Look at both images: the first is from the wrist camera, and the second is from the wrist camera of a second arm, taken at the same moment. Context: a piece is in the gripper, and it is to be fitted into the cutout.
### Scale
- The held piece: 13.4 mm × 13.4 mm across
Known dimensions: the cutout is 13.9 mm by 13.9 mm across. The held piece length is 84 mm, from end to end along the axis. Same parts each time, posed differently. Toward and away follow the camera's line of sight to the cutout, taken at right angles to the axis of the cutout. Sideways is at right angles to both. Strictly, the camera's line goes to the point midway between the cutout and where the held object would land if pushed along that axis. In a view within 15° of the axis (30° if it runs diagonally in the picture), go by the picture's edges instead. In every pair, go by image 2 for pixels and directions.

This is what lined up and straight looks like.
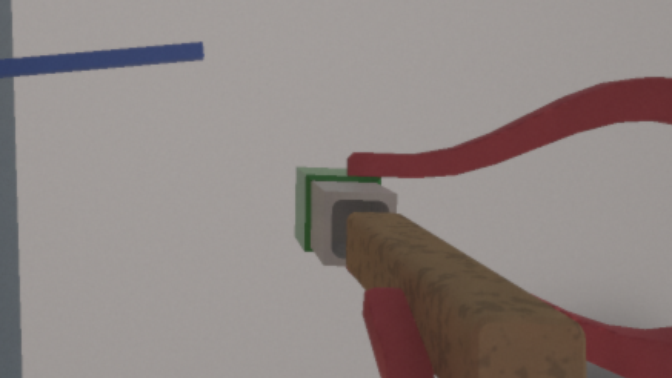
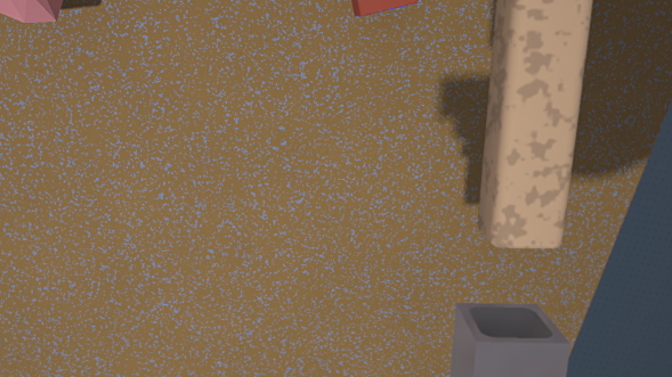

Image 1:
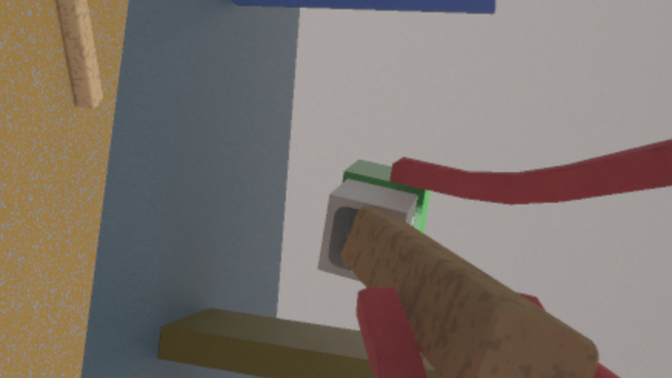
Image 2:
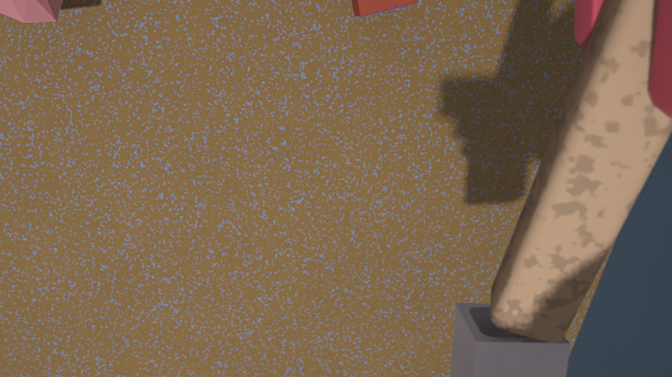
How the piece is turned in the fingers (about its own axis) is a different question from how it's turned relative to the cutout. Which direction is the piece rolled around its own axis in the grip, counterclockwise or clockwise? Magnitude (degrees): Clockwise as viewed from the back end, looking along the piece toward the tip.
clockwise, 21.6°
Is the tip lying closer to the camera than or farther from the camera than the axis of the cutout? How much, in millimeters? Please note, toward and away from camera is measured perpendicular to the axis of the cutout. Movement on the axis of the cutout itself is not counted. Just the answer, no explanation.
closer, 3.1 mm

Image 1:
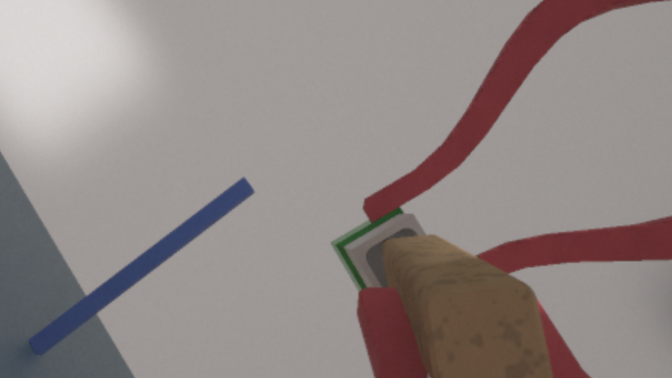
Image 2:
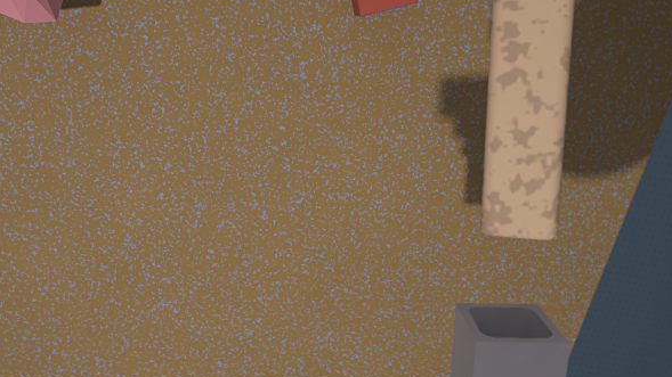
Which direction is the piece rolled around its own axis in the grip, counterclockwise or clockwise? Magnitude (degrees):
counterclockwise, 8.7°
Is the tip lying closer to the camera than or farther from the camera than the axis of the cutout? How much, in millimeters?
closer, 0.2 mm

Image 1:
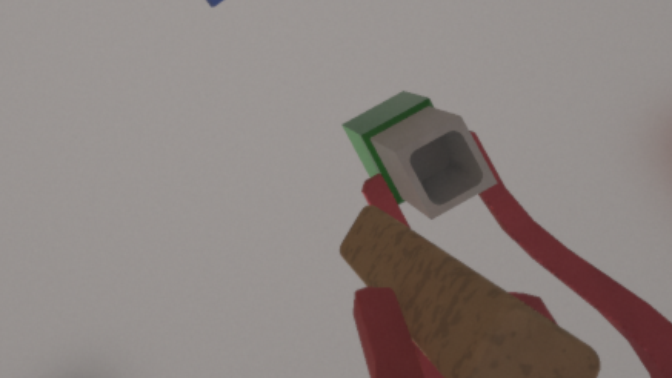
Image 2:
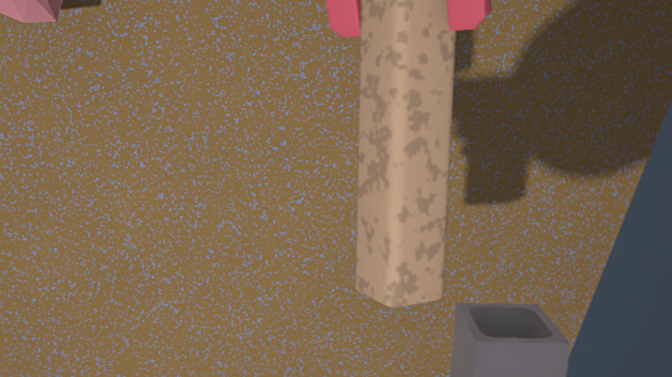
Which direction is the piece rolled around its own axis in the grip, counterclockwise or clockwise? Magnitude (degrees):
clockwise, 30.5°
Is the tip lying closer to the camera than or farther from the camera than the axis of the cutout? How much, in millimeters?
closer, 10.1 mm

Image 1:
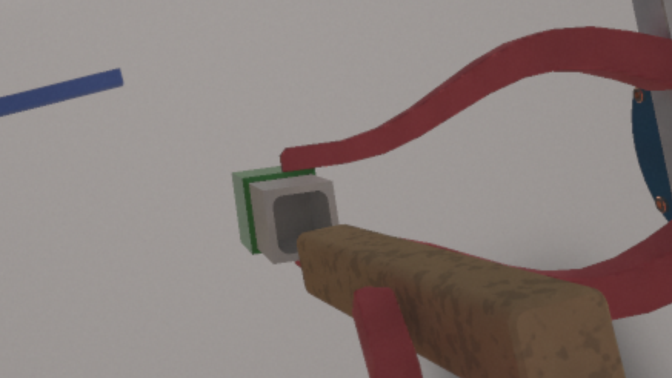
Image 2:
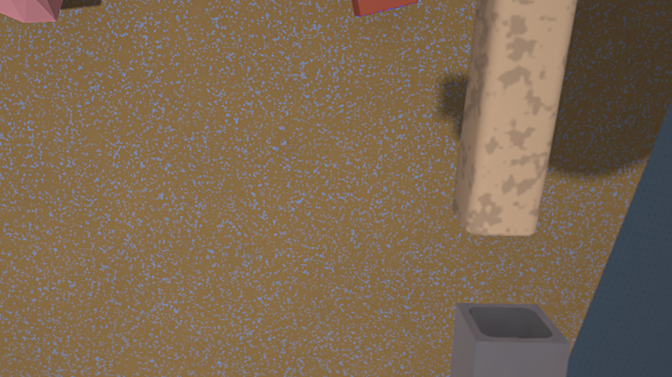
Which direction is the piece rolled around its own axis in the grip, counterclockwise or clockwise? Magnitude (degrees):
counterclockwise, 12.4°
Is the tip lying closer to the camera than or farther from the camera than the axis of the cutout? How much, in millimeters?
closer, 1.9 mm

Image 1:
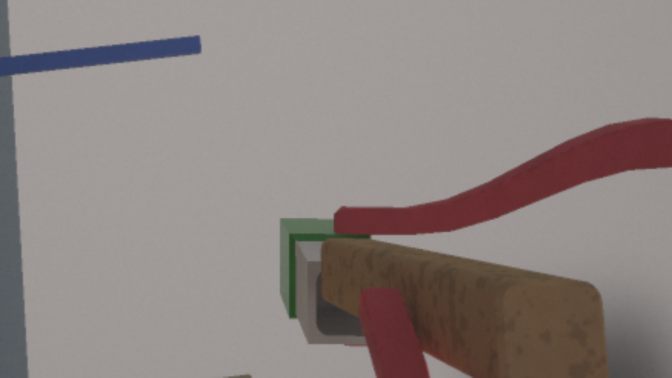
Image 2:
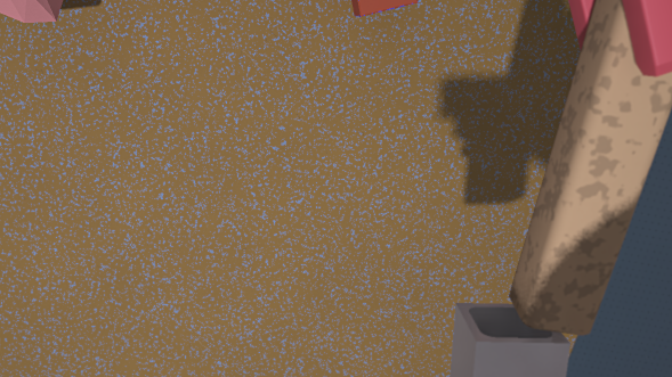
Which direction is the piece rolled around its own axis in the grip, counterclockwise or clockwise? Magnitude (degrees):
counterclockwise, 0.4°
